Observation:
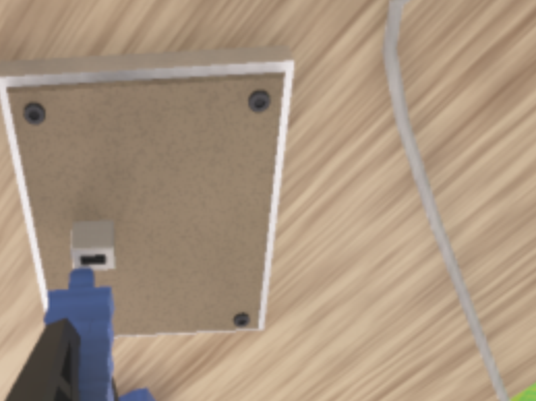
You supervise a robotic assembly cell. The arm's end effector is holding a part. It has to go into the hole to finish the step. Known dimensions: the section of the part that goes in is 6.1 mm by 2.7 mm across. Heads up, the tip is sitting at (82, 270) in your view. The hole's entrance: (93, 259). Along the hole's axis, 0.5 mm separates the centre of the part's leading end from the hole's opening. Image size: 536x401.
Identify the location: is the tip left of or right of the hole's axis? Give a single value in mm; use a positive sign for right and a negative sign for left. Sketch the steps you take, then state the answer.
Tip at (82, 270), hole at (93, 259)
Gap along the axis ≈ 0.5 mm
Pushed straight in, it lands at (82, 269)
Its miss has a component of 10.2 px left
Scale that way ≈ 4.03 px/mm
Offset = 10.2 / 4.03 = 2.5 mm
So: -2.5
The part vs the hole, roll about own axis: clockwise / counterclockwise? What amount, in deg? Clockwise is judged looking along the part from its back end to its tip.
2° counterclockwise
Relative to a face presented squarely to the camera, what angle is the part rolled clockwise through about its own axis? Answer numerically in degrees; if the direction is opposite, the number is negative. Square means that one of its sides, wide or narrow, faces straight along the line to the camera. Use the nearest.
-10
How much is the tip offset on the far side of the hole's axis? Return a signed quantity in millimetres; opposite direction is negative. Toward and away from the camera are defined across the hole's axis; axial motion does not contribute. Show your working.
Tip at (82, 270), hole at (93, 259)
Gap along the axis ≈ 0.5 mm
Pushed straight in, it lands at (82, 269)
Its miss has a component of 10.2 px away from the camera
Scale that way ≈ 3.08 px/mm
Offset = 10.2 / 3.08 = 3.3 mm
So: 3.3
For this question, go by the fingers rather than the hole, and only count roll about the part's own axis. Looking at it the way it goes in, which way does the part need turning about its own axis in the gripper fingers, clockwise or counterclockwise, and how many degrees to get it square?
21° counterclockwise
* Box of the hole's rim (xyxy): [79, 254, 106, 265]
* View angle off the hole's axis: 40°
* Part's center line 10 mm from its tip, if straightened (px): (81, 297)
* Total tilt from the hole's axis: 3°
